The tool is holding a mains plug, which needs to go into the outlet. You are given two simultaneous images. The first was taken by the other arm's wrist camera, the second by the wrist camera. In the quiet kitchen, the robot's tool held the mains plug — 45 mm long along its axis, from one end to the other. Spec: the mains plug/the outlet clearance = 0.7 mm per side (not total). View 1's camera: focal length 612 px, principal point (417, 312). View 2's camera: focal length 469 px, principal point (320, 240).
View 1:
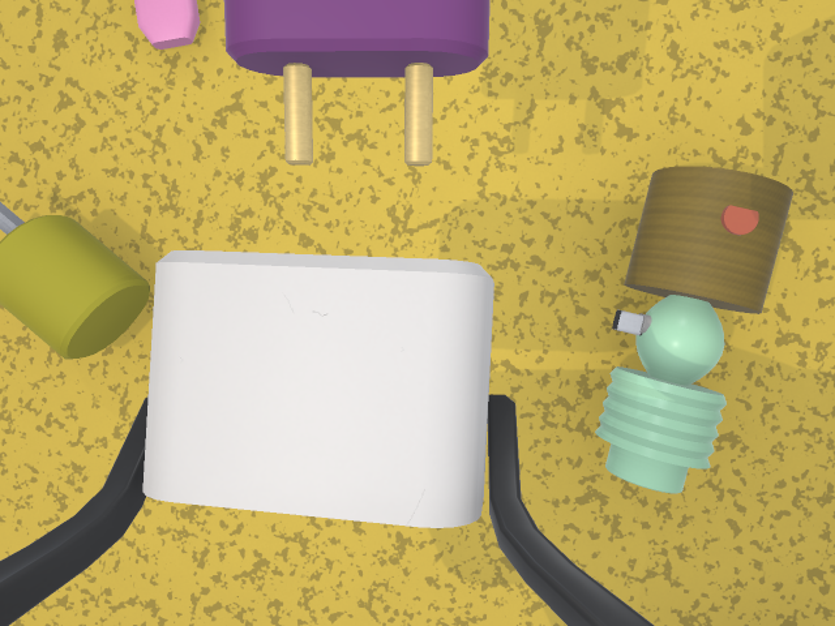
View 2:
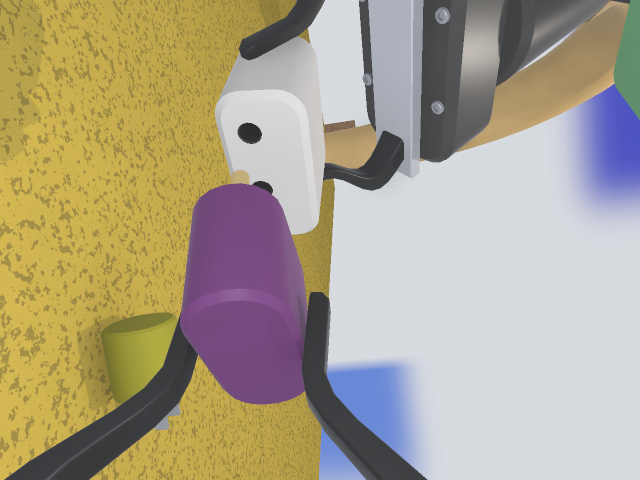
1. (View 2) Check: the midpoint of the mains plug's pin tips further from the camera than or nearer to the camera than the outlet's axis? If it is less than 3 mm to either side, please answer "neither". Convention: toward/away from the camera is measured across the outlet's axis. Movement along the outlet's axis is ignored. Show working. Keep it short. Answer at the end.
View 2: tip at (251, 204), outlet at (256, 163)
View 1: tip at (358, 164), outlet at (364, 265)
Let g be the gap along the axis, d the offset away from view 2's camera, and s the offset to the right in view 2
s ≈ 1.7 mm
In view 2 it looks 10.5 mm out along the axis: 0.61 g + 0.79 d - 0.01 s = 10.5
In view 1 it looks 15.9 mm out along the axis: 1.0 g - 0.05 d + 0.07 s = 15.9
Solving: g = 15.8 mm, d = 1.1 mm
Final answer: neither
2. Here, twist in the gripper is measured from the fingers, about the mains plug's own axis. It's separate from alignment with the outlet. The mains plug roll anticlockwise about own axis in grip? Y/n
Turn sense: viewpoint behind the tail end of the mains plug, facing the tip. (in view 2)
yes
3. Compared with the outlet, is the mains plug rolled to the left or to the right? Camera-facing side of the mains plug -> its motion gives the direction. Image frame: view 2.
left
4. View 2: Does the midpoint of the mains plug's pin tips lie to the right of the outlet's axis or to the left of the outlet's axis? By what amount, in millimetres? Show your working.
Tip at (251, 204), outlet at (256, 163)
Gap along the axis ≈ 15.9 mm
Pushed straight in, it lands at (261, 167)
Its miss has a component of 6.2 px to the right
Scale that way ≈ 3.63 px/mm
Offset = 6.2 / 3.63 = 1.7 mm
Final answer: right, 1.7 mm
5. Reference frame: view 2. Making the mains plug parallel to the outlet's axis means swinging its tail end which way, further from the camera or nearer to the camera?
further
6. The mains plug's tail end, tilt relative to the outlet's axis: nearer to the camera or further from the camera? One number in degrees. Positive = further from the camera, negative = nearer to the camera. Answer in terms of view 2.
-3
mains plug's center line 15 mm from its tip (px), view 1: (358, 65)
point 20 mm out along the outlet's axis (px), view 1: (371, 141)
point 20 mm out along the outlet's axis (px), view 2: (242, 210)
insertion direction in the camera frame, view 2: [0.07, -0.71, 0.70]
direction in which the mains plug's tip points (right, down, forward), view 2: [-0.11, -0.70, 0.70]
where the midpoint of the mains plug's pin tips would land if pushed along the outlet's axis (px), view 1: (353, 264)
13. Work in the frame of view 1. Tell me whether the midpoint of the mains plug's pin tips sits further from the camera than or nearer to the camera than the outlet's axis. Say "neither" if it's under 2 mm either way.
neither
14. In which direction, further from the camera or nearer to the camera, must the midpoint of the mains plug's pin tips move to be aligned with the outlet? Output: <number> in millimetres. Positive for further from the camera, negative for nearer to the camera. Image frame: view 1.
0.8
